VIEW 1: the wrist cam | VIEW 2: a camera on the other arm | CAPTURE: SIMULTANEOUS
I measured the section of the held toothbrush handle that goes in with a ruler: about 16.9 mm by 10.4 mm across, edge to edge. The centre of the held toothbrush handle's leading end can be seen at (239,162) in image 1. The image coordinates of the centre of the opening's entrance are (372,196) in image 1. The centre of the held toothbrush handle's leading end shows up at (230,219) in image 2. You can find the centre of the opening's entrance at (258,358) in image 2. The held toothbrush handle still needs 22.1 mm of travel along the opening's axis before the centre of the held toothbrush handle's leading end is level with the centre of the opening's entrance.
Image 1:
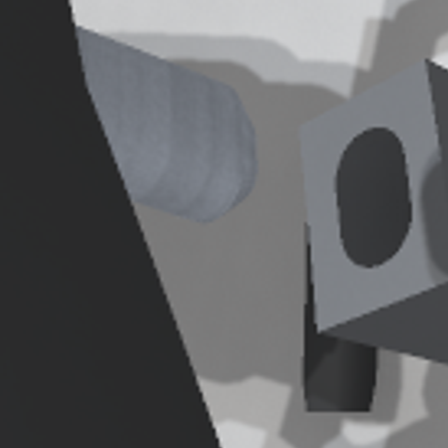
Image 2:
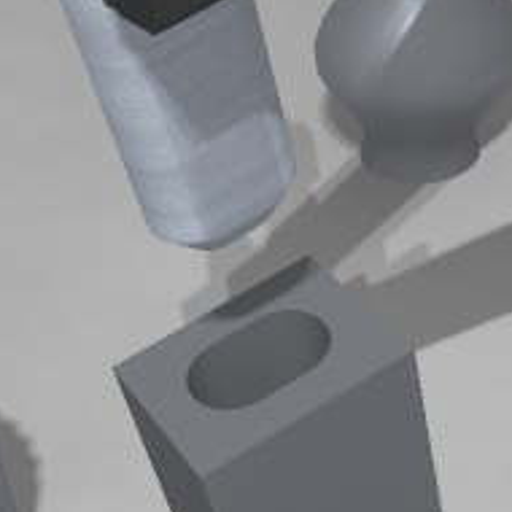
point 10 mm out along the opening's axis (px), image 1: (318,177)
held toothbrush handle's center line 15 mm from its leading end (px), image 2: (194,109)
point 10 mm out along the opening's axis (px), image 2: (240,297)
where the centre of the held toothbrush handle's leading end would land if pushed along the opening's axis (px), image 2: (270,362)
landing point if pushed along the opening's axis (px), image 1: (364,206)

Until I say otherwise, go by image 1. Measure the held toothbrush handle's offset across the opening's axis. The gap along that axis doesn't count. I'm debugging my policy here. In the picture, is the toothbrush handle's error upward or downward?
Downward

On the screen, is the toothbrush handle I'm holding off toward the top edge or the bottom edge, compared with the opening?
bottom

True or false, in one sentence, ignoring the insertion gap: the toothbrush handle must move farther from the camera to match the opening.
False, it must not move farther from the camera.

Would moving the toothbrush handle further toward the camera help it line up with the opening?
Yes

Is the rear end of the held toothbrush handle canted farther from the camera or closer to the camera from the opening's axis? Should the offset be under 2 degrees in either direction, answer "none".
farther

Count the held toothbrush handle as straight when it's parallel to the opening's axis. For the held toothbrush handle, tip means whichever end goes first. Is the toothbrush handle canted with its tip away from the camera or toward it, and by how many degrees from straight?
Tip toward the camera, 4°

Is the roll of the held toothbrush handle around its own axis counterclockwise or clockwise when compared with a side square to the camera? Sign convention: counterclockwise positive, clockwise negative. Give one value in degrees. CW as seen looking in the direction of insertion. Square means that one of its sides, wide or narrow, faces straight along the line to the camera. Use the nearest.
+35
